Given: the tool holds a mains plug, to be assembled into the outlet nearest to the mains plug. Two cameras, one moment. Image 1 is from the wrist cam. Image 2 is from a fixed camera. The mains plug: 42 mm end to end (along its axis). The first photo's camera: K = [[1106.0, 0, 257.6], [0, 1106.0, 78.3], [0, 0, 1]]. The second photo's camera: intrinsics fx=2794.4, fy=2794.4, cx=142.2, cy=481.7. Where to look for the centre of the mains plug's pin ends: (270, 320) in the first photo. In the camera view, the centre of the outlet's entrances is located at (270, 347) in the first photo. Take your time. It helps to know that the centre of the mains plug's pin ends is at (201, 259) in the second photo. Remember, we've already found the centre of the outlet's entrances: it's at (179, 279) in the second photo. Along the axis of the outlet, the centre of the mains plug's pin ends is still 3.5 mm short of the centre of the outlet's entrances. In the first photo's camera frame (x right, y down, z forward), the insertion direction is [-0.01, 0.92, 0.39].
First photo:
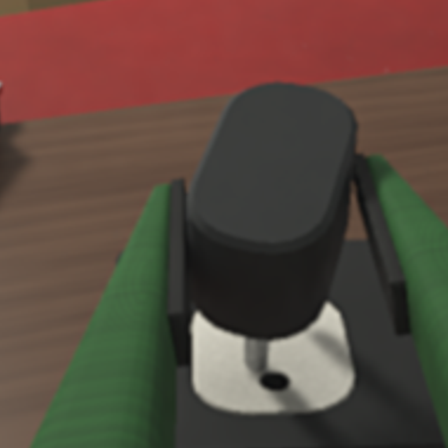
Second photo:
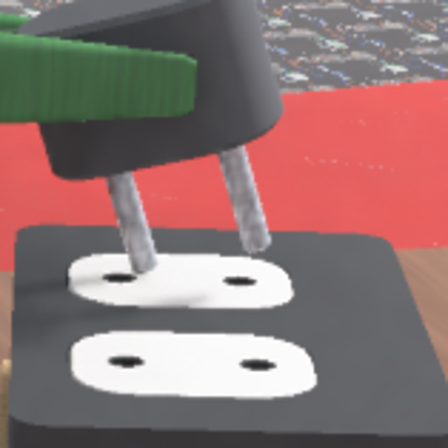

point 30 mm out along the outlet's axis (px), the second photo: (187, 92)
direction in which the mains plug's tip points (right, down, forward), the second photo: [0.28, 0.90, 0.34]
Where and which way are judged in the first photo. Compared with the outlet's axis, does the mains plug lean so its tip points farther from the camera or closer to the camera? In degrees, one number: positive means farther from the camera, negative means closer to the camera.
+18
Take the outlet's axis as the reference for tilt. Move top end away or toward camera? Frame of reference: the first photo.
away
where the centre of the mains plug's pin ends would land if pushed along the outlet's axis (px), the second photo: (200, 280)
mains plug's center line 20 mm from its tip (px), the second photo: (167, 139)
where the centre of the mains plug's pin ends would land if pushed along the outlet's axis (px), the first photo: (270, 336)
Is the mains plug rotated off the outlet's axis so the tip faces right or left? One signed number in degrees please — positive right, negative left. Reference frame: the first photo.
0
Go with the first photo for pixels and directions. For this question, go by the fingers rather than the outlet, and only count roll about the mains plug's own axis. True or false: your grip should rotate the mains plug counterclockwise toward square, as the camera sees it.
True
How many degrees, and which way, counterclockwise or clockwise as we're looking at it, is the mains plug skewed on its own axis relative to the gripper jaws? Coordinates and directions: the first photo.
21 degrees clockwise
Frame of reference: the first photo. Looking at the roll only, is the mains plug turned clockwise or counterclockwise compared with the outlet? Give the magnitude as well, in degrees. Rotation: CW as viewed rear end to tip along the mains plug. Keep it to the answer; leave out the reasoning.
19° clockwise
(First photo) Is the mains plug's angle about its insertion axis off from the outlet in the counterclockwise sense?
No.
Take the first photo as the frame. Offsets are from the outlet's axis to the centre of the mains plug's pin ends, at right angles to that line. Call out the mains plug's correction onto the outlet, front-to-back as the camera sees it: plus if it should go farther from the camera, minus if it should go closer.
-3.4 mm
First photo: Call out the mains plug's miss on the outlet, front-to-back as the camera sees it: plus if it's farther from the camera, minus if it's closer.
+3.4 mm
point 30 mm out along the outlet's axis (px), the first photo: (273, 201)
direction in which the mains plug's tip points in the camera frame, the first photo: [-0.01, 0.75, 0.66]
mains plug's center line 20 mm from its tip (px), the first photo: (272, 248)
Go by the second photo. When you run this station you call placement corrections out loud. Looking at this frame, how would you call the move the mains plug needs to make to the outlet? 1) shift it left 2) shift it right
1
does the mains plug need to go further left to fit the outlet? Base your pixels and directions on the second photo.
yes
